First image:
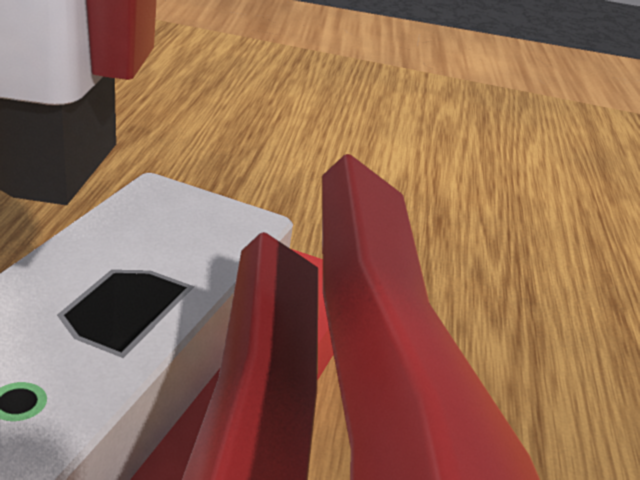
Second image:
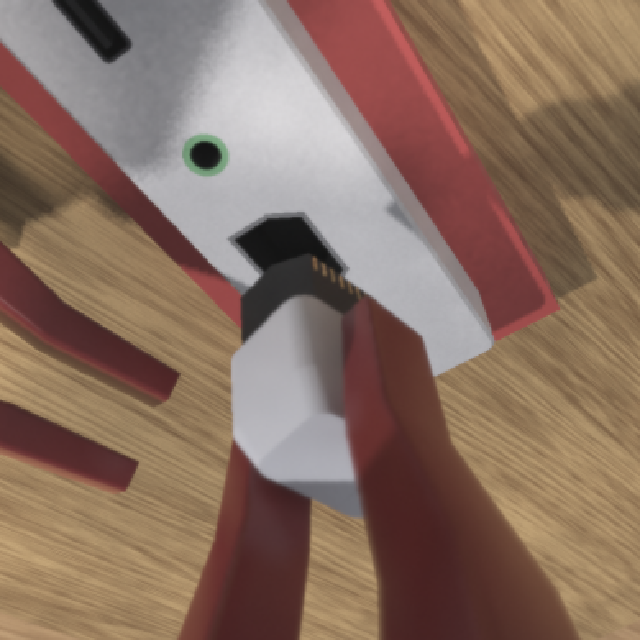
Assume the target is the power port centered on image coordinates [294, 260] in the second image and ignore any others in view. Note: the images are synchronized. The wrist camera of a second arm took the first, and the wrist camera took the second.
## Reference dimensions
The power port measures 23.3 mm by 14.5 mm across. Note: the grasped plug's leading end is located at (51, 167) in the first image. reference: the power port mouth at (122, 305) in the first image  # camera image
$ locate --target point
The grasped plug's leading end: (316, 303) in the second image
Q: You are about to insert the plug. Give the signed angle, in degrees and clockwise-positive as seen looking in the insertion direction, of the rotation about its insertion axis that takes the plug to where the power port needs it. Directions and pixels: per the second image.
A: +15°

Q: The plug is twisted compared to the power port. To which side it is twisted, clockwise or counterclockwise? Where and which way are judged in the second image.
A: Counterclockwise

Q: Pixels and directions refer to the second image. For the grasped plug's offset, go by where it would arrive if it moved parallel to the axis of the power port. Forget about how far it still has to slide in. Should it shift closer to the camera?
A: No

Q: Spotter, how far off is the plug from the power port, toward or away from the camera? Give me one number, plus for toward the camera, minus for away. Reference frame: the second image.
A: +11.6 mm

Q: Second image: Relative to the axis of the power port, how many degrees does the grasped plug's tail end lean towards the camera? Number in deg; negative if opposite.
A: 1

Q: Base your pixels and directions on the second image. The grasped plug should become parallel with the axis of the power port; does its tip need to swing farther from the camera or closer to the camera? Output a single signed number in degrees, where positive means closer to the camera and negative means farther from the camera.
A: 1

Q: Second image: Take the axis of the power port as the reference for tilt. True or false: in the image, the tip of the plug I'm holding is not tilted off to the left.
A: False
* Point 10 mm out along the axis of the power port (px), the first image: (123, 261)
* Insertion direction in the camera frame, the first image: [-0.15, 0.84, 0.52]
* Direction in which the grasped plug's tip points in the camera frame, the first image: [-0.11, 0.86, 0.51]
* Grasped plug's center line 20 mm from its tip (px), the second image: (328, 379)
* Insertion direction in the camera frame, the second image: [-0.07, -0.70, 0.71]
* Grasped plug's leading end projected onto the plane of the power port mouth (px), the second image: (308, 211)
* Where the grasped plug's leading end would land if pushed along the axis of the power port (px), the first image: (55, 312)
